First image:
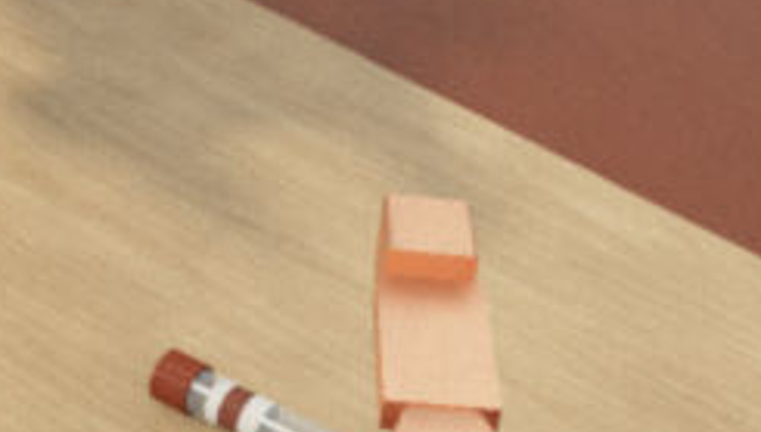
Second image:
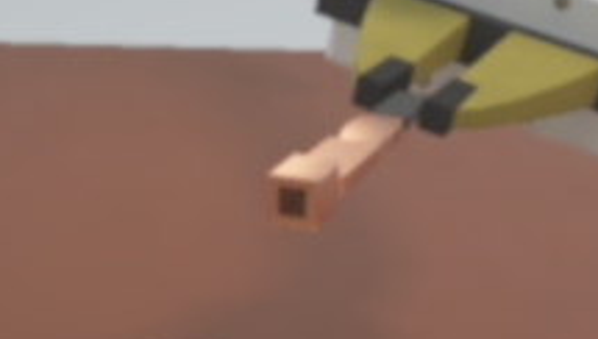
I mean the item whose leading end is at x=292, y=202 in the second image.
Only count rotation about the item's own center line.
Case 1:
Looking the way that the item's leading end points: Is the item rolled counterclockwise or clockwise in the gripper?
clockwise
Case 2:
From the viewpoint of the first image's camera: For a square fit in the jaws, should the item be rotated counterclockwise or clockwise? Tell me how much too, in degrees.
counterclockwise, 12°
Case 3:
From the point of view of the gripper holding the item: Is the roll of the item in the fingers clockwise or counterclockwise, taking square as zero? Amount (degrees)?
clockwise, 12°
